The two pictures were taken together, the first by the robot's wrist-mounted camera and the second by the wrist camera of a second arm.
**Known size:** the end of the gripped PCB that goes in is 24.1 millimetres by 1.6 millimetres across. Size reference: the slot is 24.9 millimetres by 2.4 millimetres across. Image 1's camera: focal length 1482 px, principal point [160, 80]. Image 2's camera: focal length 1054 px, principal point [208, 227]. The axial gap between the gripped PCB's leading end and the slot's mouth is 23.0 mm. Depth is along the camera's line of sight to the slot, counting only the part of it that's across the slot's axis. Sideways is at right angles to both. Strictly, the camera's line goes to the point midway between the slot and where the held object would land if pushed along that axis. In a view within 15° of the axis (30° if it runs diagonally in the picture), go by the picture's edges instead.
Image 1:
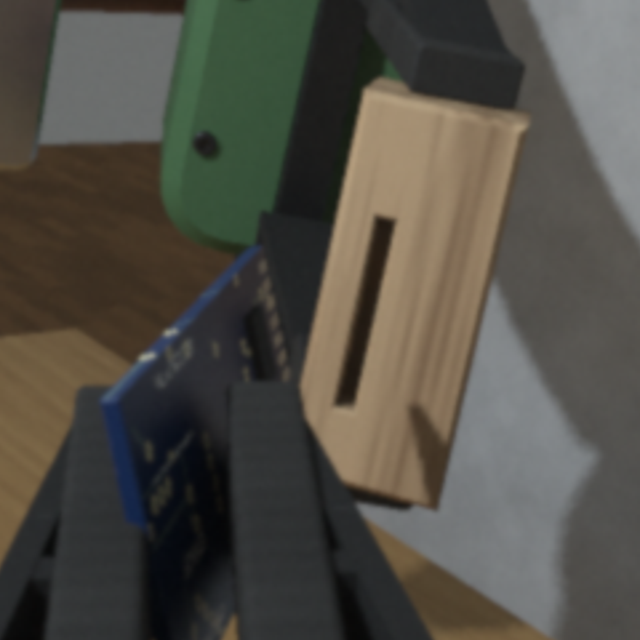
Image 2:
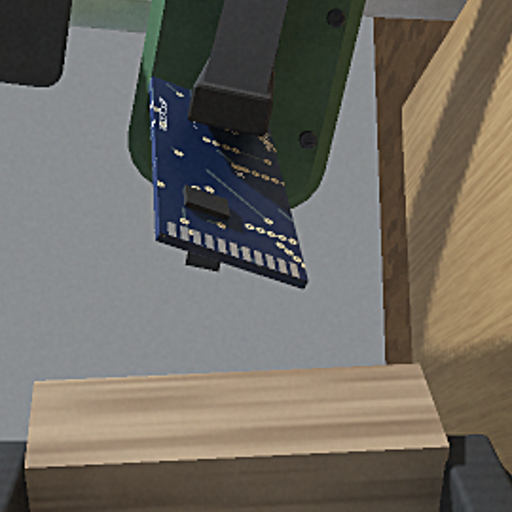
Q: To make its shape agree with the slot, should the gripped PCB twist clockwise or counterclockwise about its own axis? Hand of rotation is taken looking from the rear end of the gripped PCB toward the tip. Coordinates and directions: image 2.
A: Clockwise
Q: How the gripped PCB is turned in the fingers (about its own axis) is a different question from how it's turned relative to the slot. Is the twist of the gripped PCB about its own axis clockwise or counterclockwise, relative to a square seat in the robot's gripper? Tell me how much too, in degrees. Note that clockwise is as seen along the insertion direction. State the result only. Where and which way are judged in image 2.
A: Counterclockwise, 11.0°
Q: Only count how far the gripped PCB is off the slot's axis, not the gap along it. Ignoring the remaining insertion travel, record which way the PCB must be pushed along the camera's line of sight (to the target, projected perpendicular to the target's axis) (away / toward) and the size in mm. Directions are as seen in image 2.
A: Away, 7 mm
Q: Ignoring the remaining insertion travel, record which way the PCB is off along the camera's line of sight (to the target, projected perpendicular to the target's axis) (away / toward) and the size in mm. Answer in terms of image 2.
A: Toward, 7 mm
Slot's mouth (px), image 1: [365, 315]
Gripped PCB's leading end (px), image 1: [278, 352]
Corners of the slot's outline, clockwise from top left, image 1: [376, 216], [396, 221], [353, 412], [334, 407]
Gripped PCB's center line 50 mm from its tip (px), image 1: [160, 531]
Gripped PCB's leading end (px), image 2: [233, 262]
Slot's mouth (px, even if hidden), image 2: [247, 402]
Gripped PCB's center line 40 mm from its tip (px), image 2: [214, 136]
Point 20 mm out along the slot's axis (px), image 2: [234, 311]
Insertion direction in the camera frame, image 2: [0.06, 0.53, -0.84]
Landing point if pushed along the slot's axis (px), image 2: [248, 363]
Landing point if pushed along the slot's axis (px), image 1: [312, 301]
